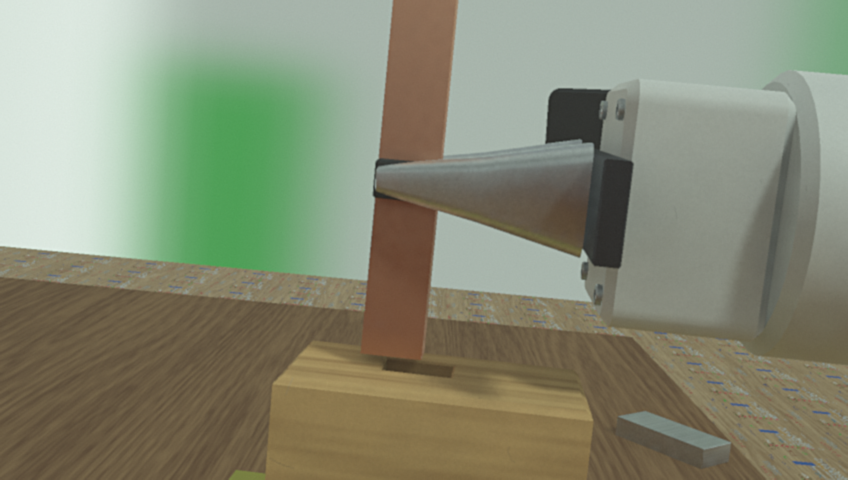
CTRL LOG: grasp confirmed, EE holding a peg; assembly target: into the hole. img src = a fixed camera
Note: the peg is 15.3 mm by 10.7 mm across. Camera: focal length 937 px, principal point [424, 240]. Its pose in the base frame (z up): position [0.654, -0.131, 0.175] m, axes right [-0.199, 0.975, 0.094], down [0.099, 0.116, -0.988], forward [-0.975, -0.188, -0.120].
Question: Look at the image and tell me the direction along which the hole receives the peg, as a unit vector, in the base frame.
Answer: [0.00, 0.00, -1.00]

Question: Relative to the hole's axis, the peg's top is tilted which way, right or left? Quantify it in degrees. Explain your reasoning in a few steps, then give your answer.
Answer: Tip at [393, 352]
50 mm back along its center line: [411, 156]
If it were straight, that would be at [411, 156]
The difference has a component of 0.3 px right
At about 4.01 px/mm, that's 0.3 / 4.01 = 0.1 mm
Its top leans asin(0.1 / 50) = 0° that way
Answer: 0°

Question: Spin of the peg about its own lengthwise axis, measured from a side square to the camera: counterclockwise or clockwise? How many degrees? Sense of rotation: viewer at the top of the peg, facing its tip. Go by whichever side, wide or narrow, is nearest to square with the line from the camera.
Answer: 5° clockwise

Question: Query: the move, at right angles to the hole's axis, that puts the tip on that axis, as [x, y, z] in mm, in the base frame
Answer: [0.2, 6.9, 0.0]

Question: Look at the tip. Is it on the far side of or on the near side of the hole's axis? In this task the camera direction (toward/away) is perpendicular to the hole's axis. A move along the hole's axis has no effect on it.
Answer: Far side

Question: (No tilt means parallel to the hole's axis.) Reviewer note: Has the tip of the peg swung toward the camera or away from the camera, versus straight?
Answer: The tip has swung 2° toward the camera.

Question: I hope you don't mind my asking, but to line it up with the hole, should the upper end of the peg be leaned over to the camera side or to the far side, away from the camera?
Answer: Camera side

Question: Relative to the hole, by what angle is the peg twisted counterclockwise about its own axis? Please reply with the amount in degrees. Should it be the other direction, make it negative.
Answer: 0
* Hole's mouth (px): [418, 367]
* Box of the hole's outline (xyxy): [381, 357, 453, 377]
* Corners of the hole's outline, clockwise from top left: [387, 357], [453, 364], [451, 377], [381, 369]
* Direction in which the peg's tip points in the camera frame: [-0.10, 0.99, 0.09]
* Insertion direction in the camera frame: [-0.09, 0.99, 0.12]
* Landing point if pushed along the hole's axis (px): [392, 363]
